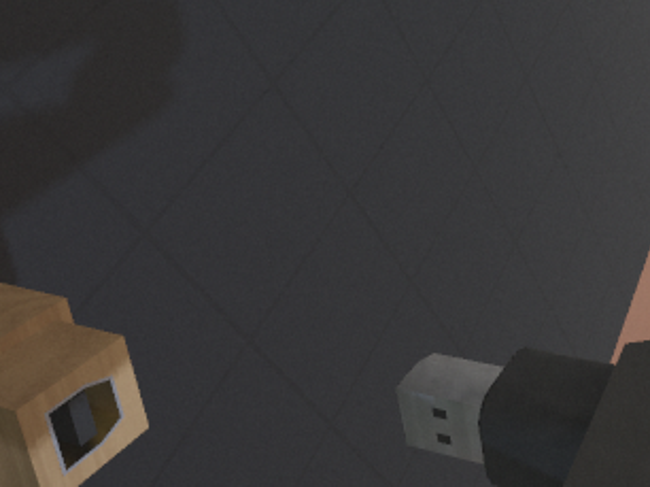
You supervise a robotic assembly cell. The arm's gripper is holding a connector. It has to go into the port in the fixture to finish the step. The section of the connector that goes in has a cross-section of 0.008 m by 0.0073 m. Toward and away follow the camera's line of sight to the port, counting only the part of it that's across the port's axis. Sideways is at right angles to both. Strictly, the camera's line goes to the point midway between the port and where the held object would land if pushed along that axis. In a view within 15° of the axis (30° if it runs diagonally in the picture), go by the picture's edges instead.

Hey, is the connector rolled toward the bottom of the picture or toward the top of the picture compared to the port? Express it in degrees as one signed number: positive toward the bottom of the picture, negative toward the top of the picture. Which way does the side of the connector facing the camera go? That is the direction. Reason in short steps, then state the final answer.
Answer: Across its tip, its midline runs from (399, 416) to (436, 371)
Matched to the port, that would run from (399, 415) to (436, 372)
So it's rolled about 1° toward the bottom of the picture
Answer: 1
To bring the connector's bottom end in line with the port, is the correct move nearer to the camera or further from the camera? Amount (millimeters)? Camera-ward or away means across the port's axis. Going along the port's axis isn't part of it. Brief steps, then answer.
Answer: Tip at (418, 393), port at (87, 419)
Gap along the axis ≈ 41.1 mm
Pushed straight in, it lands at (168, 335)
Its miss has a component of 34.9 px further from the camera
Scale that way ≈ 6.15 px/mm
Offset = 34.9 / 6.15 = 5.7 mm
Answer: 5.7 mm nearer
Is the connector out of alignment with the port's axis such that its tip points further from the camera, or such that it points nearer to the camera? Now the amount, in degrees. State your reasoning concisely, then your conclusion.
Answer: If it were straight, the connector would be seen about 57° from end-on
It's seen about 59° from end-on
Its back end leans 59 - 57 = 2° further from the camera, so its tip points nearer to the camera
Answer: 2 degrees nearer
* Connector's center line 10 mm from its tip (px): (491, 409)
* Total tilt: 1 degree
